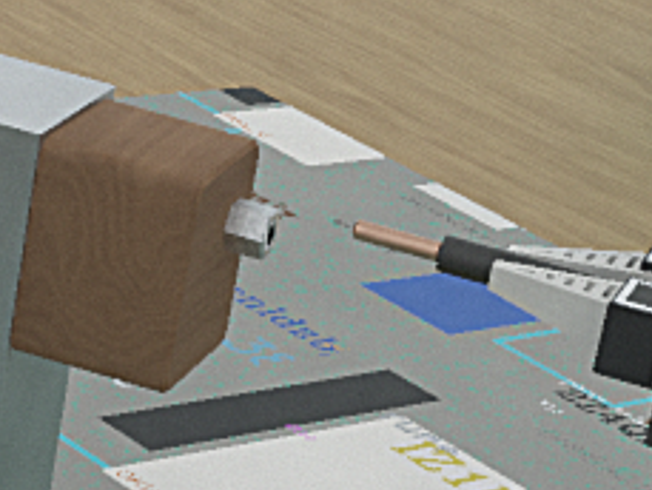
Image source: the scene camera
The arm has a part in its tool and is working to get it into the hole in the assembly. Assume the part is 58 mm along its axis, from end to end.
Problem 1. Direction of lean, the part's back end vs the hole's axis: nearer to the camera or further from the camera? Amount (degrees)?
0.0°
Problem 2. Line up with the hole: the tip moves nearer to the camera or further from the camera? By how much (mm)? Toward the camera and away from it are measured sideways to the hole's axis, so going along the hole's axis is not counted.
Hard to tell from this view: somewhere between 4 mm nearer and 6 mm further. I'd look again from closer, or from another side.
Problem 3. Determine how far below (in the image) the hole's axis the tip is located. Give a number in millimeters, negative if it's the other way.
-6
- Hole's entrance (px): (270, 234)
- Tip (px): (354, 228)
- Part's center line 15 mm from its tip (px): (427, 249)
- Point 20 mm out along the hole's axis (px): (367, 261)
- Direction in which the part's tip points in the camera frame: [-0.94, -0.28, 0.21]
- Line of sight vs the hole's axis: 75.9°
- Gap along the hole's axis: 16 mm
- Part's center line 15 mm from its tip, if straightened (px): (427, 249)
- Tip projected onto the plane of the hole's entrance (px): (279, 207)
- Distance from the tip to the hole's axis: 6 mm
